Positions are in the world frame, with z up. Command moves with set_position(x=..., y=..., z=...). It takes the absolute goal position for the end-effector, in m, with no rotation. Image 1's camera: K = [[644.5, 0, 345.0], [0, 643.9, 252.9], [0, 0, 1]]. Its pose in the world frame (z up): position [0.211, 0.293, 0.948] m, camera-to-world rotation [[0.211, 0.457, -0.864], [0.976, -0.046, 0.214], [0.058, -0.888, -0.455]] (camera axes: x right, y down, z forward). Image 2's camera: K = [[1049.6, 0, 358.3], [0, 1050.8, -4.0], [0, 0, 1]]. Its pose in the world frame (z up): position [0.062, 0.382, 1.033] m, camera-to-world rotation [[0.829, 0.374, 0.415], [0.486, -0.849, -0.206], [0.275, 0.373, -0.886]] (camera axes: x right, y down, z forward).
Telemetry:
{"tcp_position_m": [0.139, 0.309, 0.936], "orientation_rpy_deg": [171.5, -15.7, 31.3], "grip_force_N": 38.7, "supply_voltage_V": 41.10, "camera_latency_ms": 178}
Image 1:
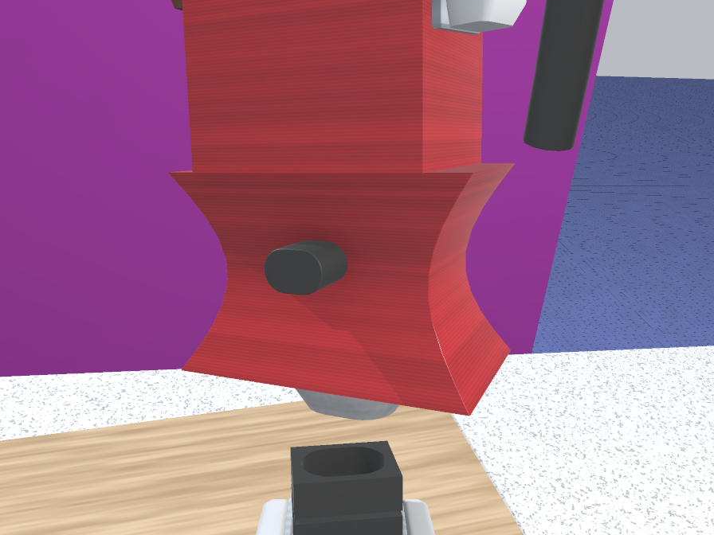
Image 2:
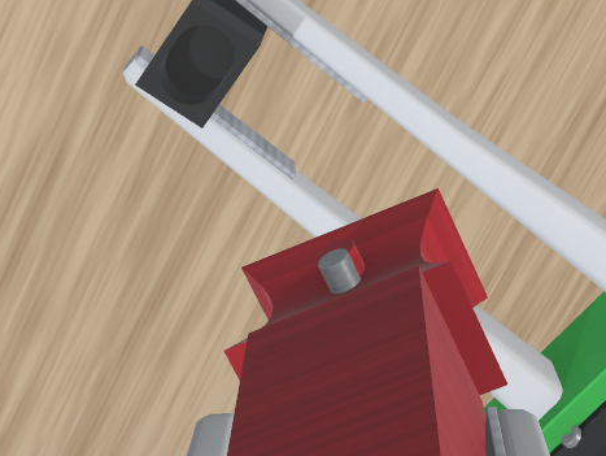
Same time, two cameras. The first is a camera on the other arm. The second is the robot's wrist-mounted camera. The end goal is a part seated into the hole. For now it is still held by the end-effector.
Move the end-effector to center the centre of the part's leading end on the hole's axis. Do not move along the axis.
set_position(x=0.101, y=0.316, z=0.923)
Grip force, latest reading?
38.7 N
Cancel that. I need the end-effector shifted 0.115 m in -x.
set_position(x=0.024, y=0.309, z=0.936)
